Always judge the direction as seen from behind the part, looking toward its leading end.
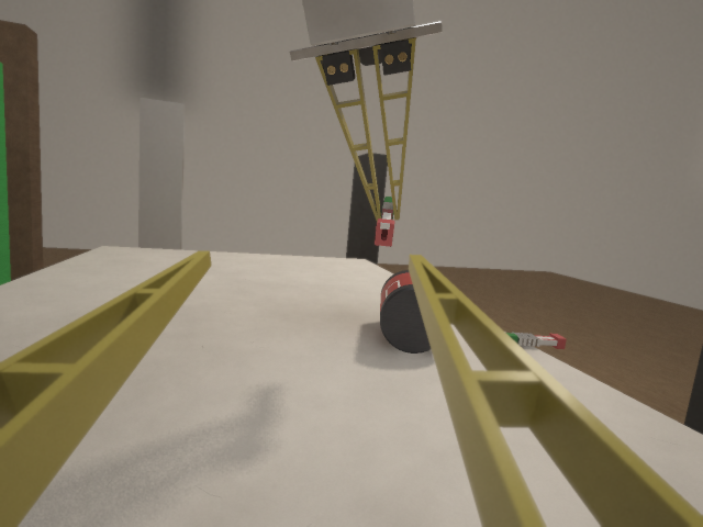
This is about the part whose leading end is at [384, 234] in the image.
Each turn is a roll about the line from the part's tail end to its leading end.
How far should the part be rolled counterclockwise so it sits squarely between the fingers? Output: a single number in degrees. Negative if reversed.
-13
